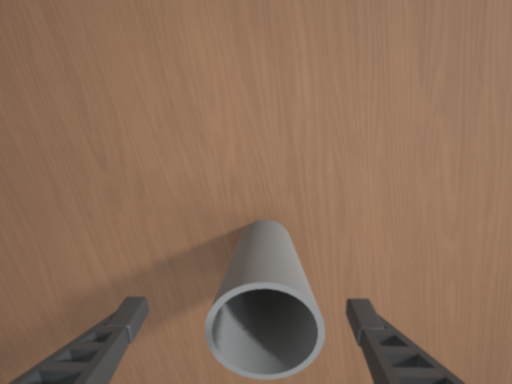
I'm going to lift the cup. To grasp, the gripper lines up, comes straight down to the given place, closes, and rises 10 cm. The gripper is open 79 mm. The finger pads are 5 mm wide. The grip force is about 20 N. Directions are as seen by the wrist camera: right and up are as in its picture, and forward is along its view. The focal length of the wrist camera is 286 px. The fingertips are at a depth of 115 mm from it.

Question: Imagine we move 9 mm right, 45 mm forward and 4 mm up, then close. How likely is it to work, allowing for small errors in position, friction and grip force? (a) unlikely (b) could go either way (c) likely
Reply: b

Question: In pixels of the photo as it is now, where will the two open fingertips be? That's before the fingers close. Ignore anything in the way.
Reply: (194, 265) and (336, 265)

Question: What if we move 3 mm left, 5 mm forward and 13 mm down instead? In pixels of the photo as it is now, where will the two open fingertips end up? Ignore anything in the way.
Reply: (146, 330) and (335, 332)

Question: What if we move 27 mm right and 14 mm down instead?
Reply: (215, 338) and (413, 340)

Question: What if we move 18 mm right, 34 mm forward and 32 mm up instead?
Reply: (206, 218) and (359, 218)
